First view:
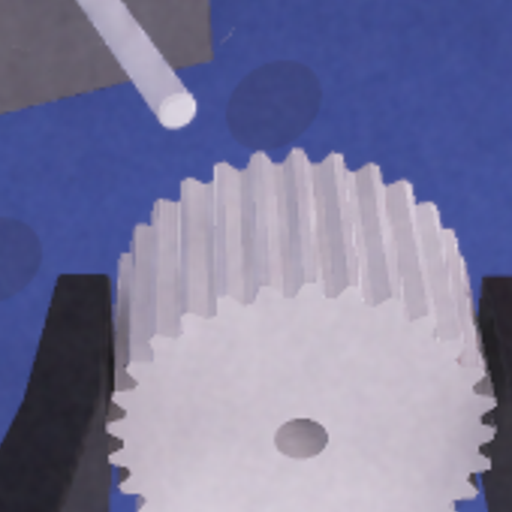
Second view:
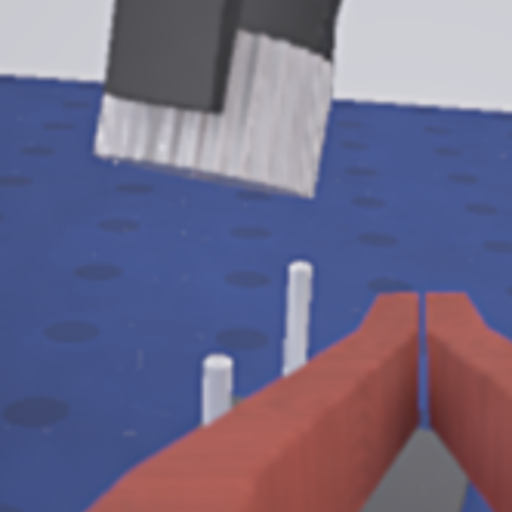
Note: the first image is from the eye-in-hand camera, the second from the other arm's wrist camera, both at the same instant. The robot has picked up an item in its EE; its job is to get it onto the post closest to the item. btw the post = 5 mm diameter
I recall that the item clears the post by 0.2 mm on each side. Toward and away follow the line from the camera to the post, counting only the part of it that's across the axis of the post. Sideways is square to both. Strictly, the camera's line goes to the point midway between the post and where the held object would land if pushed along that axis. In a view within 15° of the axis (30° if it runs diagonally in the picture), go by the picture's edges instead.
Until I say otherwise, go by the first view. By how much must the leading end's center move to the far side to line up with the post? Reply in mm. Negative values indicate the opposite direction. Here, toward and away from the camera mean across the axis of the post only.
-3.0
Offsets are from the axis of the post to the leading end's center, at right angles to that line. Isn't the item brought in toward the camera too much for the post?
No
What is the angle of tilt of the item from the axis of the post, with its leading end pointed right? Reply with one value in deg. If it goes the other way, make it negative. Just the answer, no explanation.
+18
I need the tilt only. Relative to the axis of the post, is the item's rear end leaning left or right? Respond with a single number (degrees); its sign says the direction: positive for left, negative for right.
+18
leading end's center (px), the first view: (289, 297)
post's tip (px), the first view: (178, 112)
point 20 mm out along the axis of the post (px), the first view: (238, 197)
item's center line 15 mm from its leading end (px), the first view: (296, 386)
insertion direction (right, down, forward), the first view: [-0.32, -0.50, 0.80]
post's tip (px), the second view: (218, 360)
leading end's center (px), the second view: (205, 176)
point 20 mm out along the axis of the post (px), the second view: (221, 260)
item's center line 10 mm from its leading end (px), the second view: (215, 120)
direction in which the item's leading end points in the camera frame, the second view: [-0.18, 0.98, 0.04]
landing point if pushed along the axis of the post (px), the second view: (201, 356)
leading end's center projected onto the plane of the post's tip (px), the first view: (178, 136)
